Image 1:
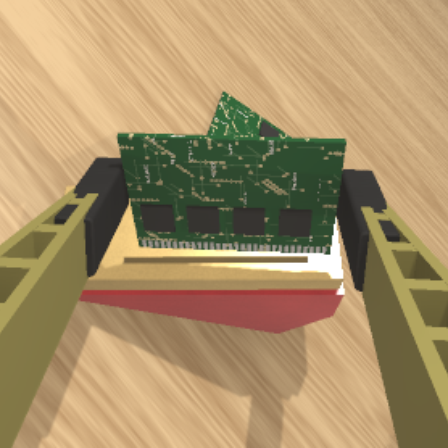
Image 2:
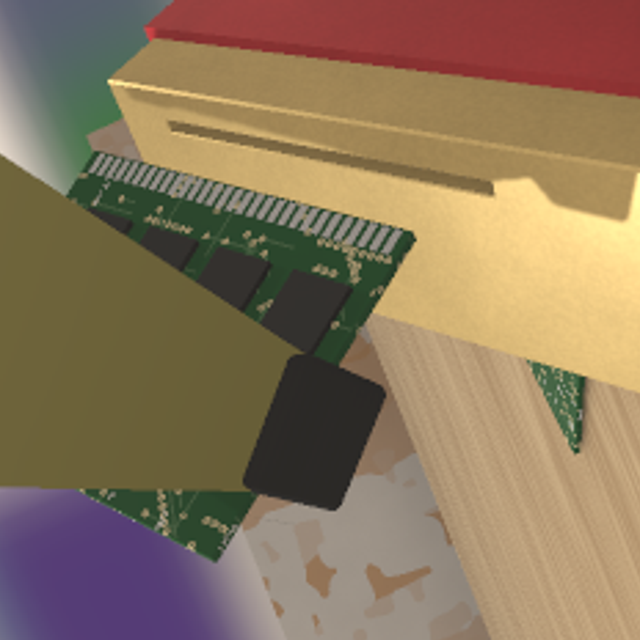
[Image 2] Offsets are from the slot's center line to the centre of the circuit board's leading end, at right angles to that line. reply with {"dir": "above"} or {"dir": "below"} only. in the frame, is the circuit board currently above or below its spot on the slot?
{"dir": "above"}
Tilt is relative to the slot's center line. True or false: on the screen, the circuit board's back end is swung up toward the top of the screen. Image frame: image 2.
False
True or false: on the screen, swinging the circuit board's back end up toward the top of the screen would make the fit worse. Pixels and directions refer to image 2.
False
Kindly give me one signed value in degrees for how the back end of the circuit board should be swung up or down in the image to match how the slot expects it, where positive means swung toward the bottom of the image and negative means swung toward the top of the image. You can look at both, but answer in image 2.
-13°
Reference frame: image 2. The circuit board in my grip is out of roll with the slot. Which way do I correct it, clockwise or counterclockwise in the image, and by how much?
Counterclockwise, by 3°.
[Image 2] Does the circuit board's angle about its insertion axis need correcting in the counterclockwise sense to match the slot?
Yes.
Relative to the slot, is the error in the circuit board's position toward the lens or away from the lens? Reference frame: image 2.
Away from the lens
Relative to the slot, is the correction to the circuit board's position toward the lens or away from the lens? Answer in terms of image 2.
Toward the lens
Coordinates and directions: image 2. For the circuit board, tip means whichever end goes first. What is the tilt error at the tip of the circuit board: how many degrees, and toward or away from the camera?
8° toward the camera
